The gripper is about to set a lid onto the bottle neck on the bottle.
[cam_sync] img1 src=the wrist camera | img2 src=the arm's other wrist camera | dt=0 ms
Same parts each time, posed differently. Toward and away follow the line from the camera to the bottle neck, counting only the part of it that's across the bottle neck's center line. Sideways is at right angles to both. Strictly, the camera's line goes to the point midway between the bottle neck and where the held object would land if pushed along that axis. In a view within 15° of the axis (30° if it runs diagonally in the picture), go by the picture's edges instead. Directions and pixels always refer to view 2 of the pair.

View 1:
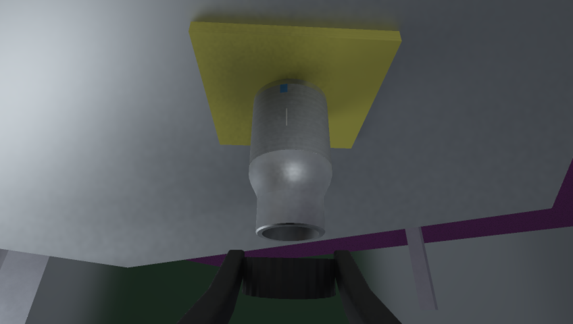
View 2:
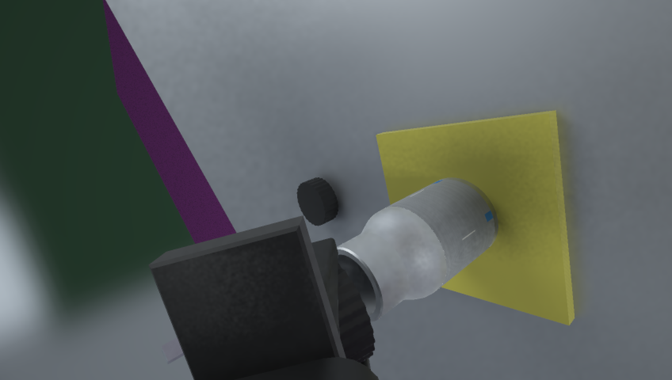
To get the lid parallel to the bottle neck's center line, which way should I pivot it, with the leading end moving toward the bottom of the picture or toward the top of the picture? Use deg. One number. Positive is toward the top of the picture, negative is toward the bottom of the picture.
6

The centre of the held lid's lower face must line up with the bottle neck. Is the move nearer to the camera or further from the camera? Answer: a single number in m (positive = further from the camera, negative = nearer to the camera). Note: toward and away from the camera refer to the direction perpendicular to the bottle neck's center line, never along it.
0.010

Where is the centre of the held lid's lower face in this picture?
(343, 305)

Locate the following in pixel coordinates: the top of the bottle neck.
(351, 285)

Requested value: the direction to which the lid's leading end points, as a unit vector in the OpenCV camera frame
[0.86, -0.30, 0.42]

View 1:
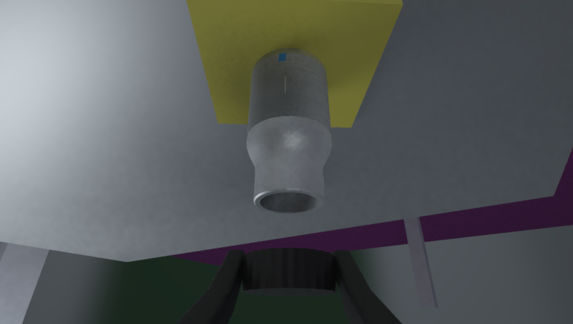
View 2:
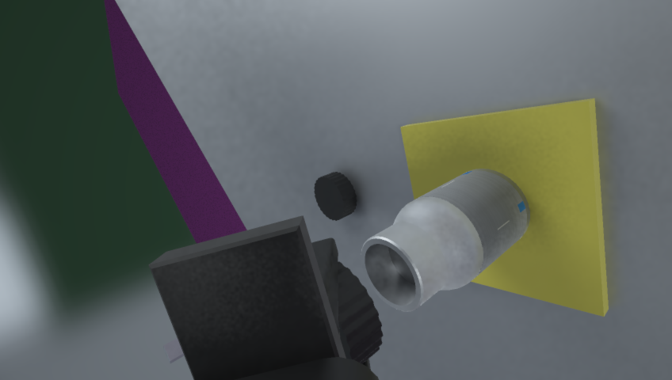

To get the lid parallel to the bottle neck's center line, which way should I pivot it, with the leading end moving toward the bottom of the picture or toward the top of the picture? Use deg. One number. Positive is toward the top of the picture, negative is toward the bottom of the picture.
0

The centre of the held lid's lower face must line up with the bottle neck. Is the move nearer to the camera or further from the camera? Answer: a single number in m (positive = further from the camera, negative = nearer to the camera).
0.000

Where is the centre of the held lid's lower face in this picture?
(343, 305)

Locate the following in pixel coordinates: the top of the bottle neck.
(388, 274)

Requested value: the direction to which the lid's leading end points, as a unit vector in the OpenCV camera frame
[0.76, -0.32, 0.57]

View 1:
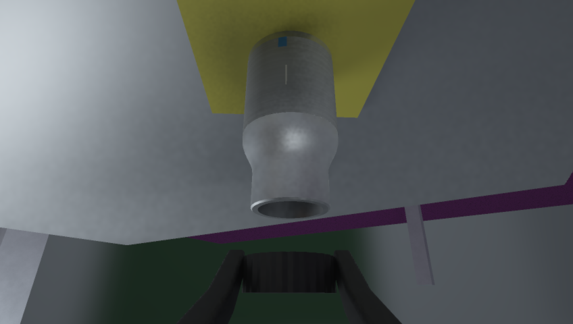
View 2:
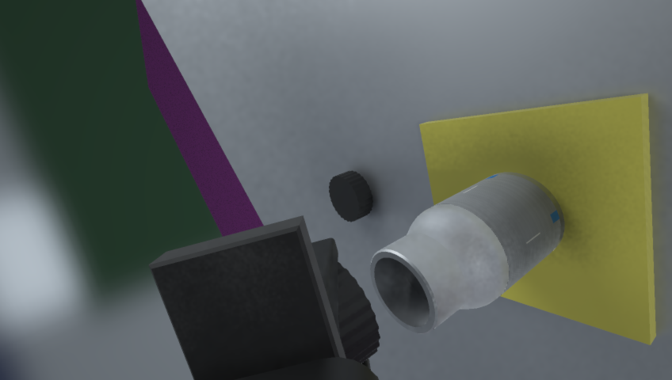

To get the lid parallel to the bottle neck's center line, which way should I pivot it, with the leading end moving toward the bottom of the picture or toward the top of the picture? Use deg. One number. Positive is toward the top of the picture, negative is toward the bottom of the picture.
0

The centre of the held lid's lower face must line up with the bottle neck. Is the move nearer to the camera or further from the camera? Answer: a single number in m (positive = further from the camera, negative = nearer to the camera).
-0.010

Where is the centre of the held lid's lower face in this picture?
(343, 305)

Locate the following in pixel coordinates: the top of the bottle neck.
(399, 292)

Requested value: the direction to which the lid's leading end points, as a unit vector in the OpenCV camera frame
[0.80, -0.32, 0.52]
